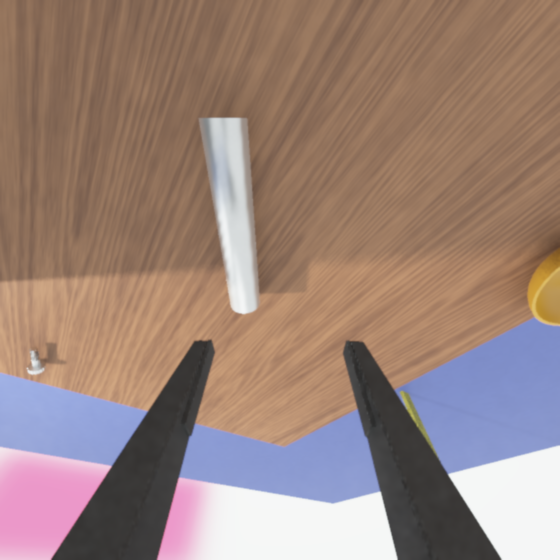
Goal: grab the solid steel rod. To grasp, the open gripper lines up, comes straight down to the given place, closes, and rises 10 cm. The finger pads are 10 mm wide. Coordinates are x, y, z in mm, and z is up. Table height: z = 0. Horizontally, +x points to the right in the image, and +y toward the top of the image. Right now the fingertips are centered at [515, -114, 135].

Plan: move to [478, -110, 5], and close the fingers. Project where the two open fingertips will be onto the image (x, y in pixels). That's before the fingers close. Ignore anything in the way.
[207, 230] and [273, 231]

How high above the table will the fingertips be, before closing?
5 mm

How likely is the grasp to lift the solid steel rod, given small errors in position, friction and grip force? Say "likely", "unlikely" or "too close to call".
likely

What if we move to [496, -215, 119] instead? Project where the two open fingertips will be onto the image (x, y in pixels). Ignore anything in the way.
[217, 409] and [295, 410]

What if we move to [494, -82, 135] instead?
[148, 295] and [305, 296]

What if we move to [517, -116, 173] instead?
[193, 440] and [372, 441]
